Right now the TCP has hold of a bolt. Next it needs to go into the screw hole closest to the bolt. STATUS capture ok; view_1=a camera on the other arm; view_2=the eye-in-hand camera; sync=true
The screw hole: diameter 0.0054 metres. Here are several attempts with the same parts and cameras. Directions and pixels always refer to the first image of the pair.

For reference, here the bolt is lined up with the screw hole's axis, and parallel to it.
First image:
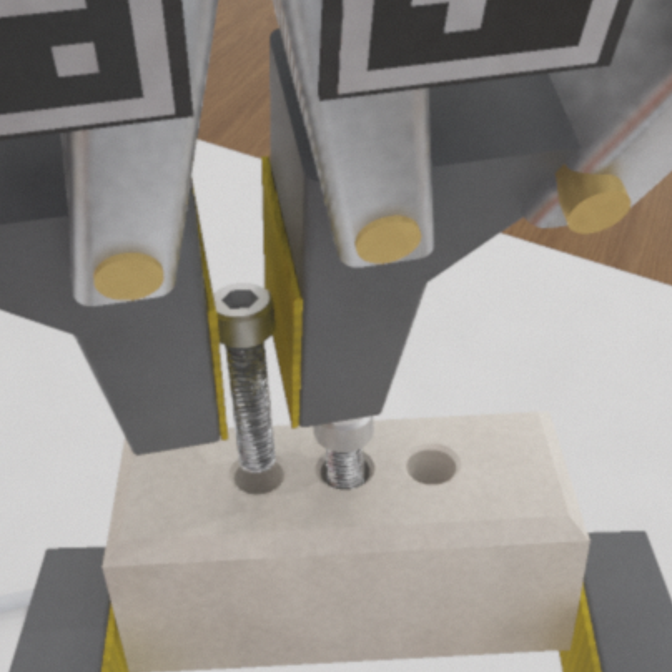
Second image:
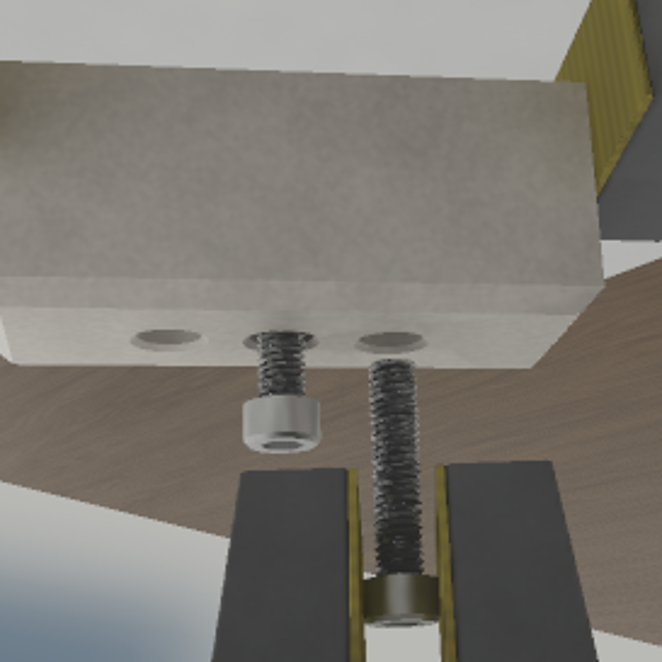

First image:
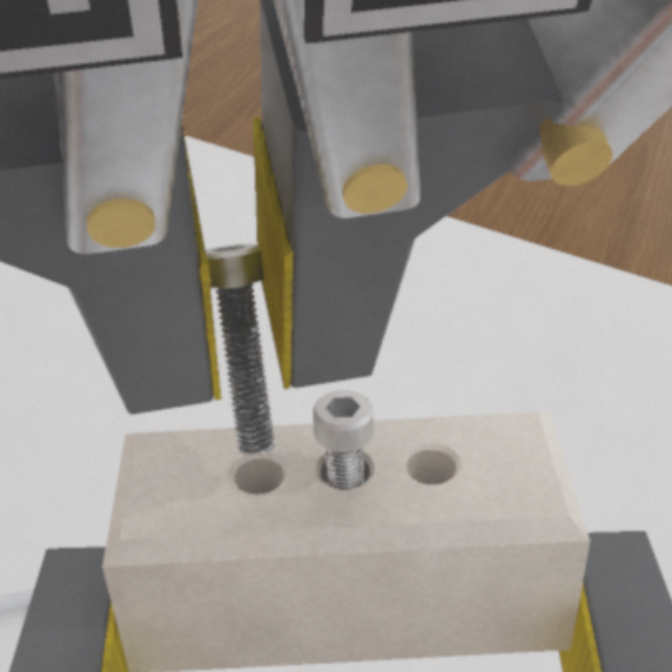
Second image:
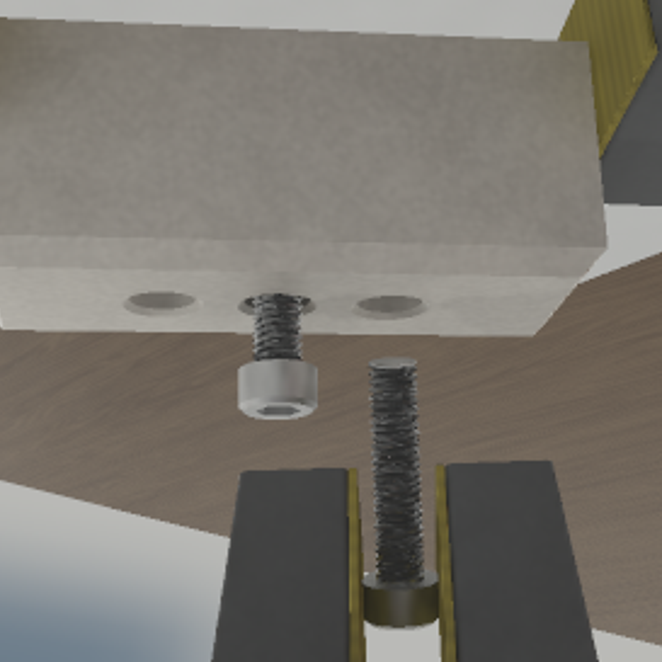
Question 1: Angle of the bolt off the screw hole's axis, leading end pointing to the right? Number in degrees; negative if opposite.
1.8
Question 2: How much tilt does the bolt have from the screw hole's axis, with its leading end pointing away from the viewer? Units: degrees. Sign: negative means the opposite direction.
-24.4
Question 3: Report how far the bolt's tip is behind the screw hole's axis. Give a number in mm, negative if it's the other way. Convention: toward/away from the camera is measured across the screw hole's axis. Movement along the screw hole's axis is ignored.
-1.6
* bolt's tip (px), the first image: [257, 449]
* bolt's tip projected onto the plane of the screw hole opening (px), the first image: [260, 483]
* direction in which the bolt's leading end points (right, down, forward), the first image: [0.12, 0.96, 0.24]
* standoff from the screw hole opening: 4.9 mm
